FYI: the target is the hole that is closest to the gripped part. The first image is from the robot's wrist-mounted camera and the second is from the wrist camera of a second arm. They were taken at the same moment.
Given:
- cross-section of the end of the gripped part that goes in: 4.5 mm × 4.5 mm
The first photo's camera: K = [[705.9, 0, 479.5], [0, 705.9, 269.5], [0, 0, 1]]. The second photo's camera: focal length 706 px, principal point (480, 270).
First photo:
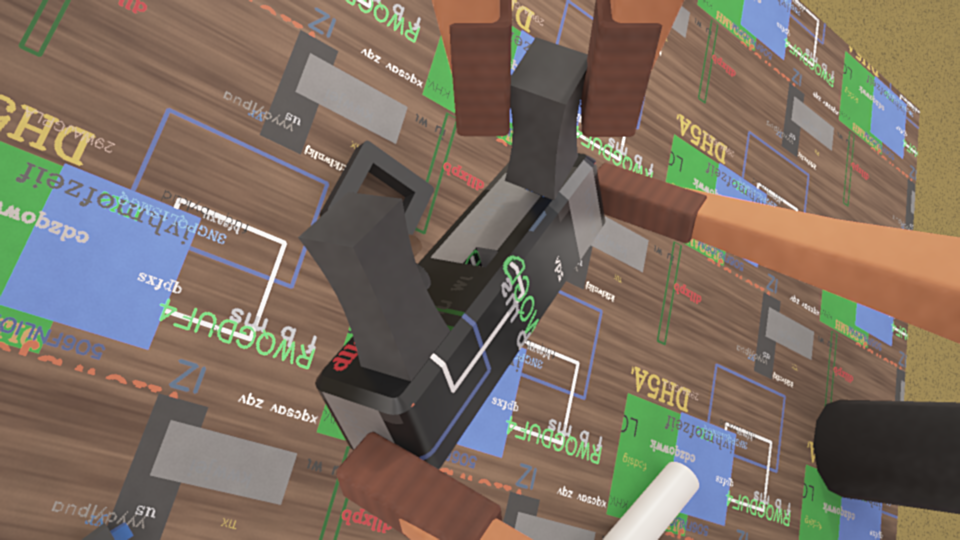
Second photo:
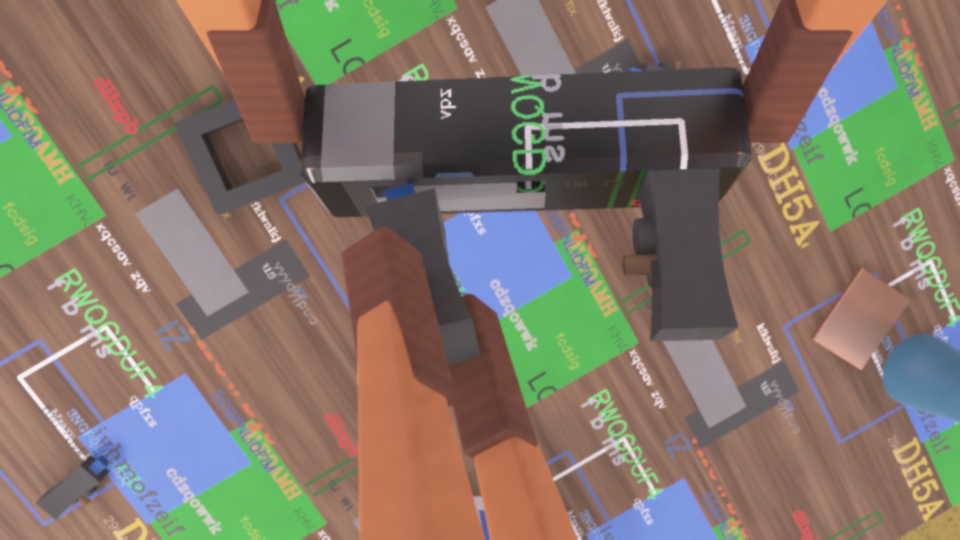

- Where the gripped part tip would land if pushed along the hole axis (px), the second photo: (401, 187)

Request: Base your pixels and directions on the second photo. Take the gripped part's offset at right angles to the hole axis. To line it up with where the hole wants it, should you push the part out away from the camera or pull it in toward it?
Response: Push out
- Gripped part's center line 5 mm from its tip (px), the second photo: (406, 218)
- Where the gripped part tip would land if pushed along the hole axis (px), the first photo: (541, 191)
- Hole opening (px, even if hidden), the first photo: (540, 183)

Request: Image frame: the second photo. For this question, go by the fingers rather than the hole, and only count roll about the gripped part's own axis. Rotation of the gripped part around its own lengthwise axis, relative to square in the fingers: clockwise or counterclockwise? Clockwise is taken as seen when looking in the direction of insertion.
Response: Clockwise
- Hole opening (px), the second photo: (388, 191)
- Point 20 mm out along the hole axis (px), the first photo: (519, 86)
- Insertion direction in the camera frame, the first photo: [0.24, 0.77, 0.59]
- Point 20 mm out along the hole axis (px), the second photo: (385, 314)

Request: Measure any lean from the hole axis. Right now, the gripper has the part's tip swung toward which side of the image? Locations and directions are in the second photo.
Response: Left

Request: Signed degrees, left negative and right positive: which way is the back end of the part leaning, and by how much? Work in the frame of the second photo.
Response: +9.8°
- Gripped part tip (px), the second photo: (401, 196)
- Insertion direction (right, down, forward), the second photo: [-0.01, -0.96, 0.28]
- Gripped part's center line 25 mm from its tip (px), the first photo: (548, 89)
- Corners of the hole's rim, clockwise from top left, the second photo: (370, 186), (400, 185), (405, 196), (376, 197)
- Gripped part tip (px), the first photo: (540, 185)

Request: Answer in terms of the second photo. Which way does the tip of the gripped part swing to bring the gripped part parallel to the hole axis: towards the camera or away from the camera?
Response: Towards

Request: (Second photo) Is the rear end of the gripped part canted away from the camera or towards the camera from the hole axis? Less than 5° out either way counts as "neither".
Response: Towards

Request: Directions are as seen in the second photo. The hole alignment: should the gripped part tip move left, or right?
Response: Left

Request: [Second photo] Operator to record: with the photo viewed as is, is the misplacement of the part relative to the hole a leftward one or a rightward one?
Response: Rightward

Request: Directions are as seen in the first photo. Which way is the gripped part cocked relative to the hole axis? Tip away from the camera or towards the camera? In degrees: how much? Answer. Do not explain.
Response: Away, 24.3°
